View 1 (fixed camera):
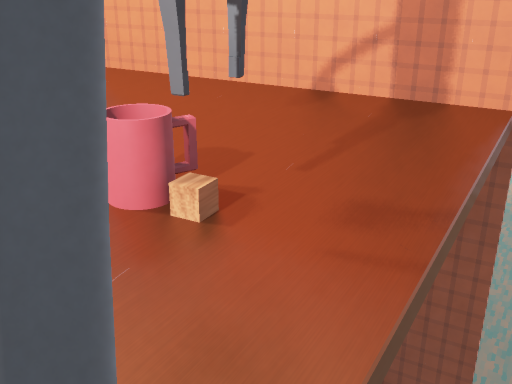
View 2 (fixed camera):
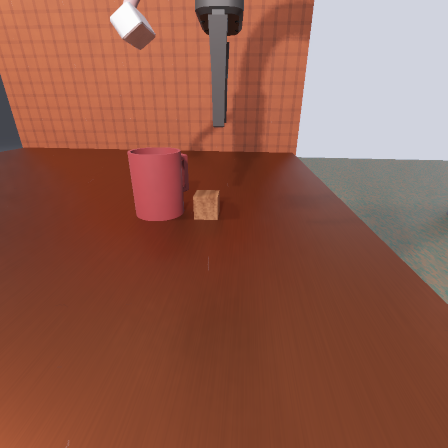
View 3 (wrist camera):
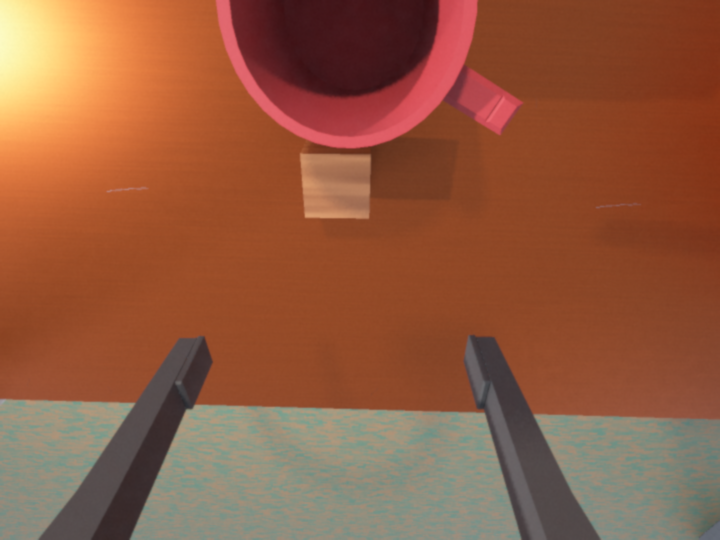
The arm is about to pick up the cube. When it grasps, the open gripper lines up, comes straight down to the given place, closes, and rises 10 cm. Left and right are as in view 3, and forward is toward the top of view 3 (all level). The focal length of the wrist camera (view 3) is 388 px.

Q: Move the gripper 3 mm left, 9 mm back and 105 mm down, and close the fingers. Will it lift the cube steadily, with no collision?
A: No
